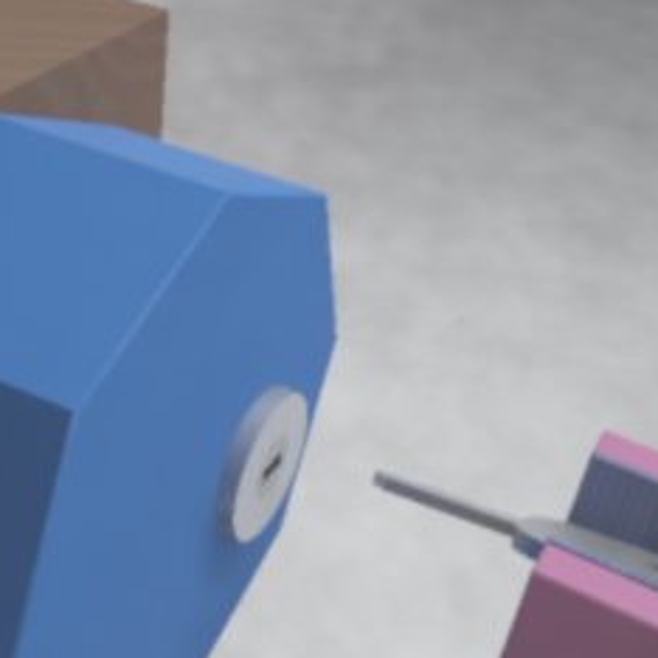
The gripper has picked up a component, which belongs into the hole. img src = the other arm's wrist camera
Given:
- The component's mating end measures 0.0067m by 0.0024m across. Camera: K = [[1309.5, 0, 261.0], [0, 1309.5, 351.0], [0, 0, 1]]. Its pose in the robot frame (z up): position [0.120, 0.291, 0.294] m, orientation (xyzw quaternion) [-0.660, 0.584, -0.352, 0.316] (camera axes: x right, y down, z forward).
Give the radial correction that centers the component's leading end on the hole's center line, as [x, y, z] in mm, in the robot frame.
[0.6, -0.3, -7.5]
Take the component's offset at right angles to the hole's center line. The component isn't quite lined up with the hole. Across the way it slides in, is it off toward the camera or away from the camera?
toward
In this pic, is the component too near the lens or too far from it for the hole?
Too near
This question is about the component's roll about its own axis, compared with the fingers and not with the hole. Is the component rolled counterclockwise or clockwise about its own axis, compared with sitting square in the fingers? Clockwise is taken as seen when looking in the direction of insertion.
Clockwise
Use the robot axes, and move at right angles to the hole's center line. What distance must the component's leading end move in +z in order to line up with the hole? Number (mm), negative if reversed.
-7.5
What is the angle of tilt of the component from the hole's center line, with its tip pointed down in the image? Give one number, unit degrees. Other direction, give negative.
1
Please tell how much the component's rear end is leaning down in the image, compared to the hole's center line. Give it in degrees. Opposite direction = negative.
-1
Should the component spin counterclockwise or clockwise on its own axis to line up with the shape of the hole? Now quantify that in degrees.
Unclear from this view: somewhere between 20 deg counterclockwise and 54 deg counterclockwise. I'd look again from closer, or from another side.
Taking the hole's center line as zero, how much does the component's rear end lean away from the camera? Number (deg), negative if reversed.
-2
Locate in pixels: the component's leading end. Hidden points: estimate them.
[375, 476]
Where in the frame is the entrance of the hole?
[271, 467]
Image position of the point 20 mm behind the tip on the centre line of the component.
[483, 516]
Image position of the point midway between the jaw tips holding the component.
[551, 545]
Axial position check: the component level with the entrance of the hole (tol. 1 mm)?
No
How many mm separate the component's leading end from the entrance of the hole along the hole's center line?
19.8 mm
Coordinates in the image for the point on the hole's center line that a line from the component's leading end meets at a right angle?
[370, 507]
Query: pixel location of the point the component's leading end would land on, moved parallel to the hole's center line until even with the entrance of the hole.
[274, 436]
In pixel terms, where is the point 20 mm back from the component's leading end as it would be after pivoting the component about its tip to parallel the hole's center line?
[483, 519]
